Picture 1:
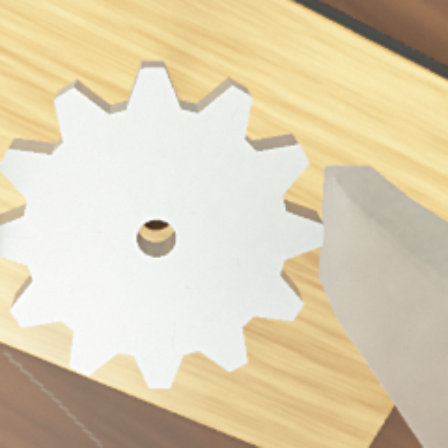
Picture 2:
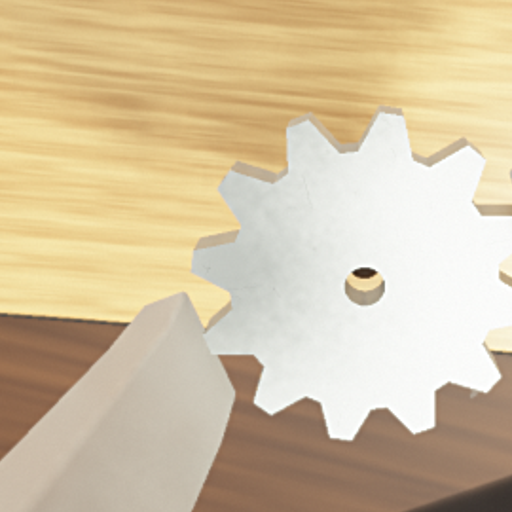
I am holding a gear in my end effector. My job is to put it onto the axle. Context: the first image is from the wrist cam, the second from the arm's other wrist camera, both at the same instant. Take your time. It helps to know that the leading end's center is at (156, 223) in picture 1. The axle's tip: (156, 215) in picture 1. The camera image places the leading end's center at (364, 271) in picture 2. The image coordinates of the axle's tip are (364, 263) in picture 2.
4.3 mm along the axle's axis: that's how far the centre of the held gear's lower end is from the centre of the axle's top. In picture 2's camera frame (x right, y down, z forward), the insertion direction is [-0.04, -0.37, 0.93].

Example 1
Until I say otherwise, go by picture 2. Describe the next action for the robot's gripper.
It's lined up and straight, so guide it straight on.
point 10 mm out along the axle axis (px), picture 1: (156, 235)
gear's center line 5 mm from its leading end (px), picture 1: (156, 233)
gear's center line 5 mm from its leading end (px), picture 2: (364, 281)
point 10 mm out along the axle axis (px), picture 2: (364, 283)
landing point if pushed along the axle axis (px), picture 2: (364, 264)
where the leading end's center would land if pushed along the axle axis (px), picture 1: (155, 215)
